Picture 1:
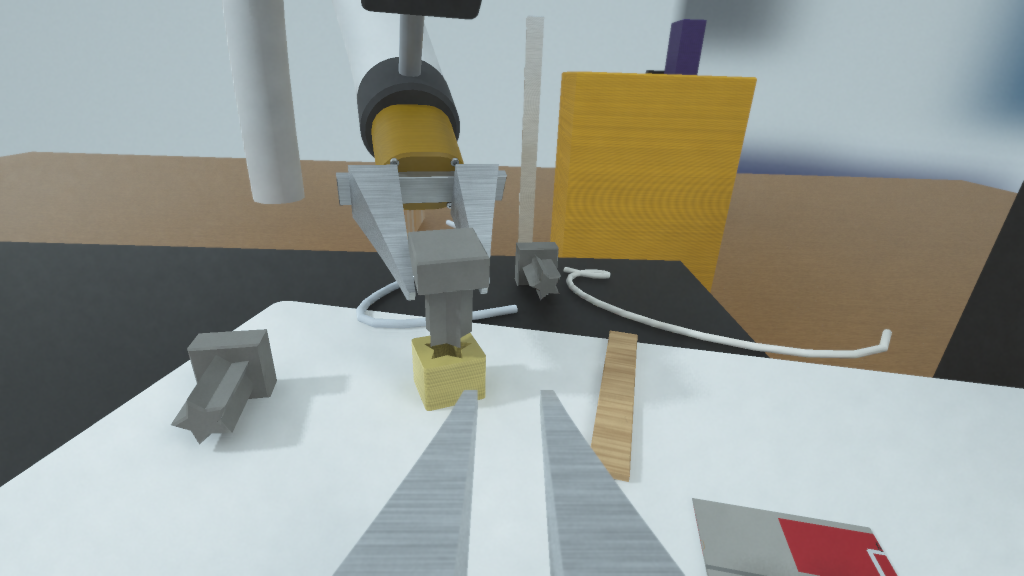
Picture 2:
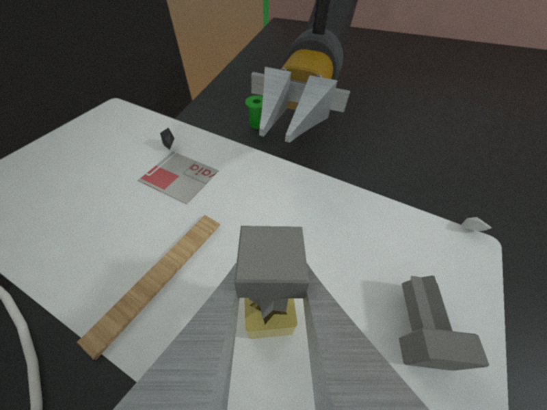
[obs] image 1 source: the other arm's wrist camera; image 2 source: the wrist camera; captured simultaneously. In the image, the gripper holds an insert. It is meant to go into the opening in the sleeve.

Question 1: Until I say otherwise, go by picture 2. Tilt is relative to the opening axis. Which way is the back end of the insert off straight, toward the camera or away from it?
Away from the camera, by 8°.

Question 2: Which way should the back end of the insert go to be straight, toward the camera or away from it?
Toward the camera, by 8°.

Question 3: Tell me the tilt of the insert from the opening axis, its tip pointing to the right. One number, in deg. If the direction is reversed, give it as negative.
-1

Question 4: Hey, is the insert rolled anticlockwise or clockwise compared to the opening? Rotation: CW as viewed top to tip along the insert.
clockwise

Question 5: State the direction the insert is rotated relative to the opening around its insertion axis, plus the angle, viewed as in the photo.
clockwise, 5°
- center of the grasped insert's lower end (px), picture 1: (448, 336)
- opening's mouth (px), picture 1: (447, 347)
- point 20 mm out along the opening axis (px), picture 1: (447, 314)
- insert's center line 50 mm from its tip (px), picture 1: (447, 252)
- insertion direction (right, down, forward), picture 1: [-0.03, 0.91, 0.40]
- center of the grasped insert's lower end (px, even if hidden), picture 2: (269, 300)
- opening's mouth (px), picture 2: (269, 303)
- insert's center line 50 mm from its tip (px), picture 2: (271, 255)
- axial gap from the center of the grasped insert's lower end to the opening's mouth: 6.9 mm
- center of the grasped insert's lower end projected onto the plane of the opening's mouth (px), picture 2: (269, 303)
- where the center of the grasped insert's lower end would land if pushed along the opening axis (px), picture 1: (448, 347)
